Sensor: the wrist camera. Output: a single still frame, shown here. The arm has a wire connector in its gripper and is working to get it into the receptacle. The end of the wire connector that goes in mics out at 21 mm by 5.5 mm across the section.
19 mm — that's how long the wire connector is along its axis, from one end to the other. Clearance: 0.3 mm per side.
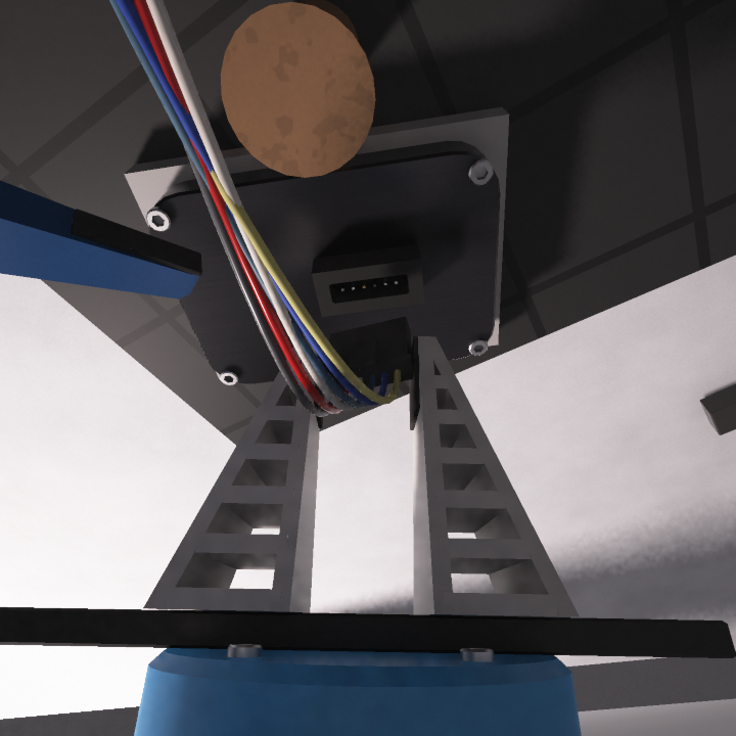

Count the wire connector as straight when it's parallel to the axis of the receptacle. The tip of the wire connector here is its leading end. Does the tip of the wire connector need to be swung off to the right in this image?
No.

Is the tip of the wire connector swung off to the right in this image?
Yes.

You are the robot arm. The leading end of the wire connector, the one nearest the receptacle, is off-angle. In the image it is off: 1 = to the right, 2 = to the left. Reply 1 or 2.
1

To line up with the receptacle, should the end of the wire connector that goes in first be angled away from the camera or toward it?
toward

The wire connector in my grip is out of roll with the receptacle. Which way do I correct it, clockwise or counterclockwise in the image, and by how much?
Clockwise, by 9°.

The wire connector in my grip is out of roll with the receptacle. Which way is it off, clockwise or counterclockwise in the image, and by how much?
Counterclockwise, by 9°.

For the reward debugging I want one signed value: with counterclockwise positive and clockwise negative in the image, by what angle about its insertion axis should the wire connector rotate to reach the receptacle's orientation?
-9°

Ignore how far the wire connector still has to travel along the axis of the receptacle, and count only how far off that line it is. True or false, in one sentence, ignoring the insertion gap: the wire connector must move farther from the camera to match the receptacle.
False, it must not move farther from the camera.

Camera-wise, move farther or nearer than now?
Nearer

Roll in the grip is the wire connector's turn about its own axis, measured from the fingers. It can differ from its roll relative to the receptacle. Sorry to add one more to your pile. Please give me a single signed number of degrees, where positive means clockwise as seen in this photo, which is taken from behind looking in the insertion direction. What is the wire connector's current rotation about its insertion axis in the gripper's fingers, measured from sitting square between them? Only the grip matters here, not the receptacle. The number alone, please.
-18

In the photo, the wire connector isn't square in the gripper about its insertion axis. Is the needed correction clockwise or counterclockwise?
Clockwise

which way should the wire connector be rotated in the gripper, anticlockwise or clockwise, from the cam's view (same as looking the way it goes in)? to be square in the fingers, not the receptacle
clockwise
